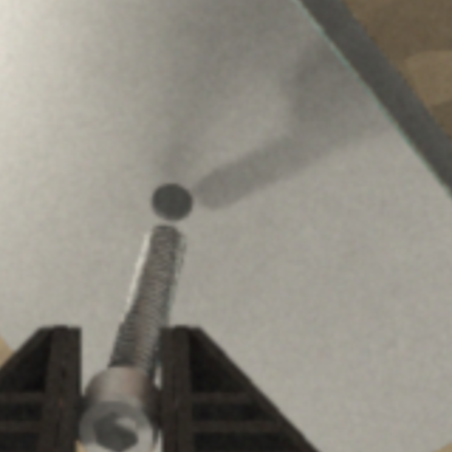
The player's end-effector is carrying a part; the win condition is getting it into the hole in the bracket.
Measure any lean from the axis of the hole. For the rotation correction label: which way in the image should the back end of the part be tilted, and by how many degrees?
Right, 1.9°
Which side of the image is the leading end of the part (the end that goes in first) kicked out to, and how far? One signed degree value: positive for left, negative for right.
-1.9°
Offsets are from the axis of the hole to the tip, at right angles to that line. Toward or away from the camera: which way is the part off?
Away from the camera
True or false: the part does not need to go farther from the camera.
True
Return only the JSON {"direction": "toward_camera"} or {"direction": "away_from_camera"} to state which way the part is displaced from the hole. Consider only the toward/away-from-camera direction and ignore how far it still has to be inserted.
{"direction": "away_from_camera"}
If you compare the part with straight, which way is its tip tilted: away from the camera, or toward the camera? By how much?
Away from the camera, 1.8 degrees
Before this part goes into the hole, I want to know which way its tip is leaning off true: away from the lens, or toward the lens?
Away from the lens
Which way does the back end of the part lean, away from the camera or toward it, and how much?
Toward the camera, 1.8 degrees.
